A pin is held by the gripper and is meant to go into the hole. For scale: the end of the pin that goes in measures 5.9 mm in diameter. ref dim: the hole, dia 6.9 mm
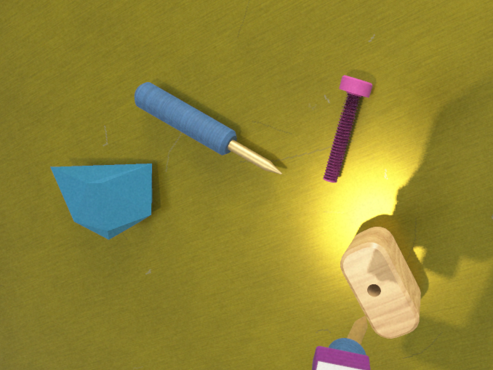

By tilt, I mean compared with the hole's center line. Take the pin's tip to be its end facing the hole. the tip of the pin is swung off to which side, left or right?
right
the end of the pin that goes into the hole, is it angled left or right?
right
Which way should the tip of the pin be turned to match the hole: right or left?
Left
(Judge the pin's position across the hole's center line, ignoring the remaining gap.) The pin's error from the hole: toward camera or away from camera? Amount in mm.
Away from camera, 1.0 mm.
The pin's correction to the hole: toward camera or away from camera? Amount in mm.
Toward camera, 1.0 mm.
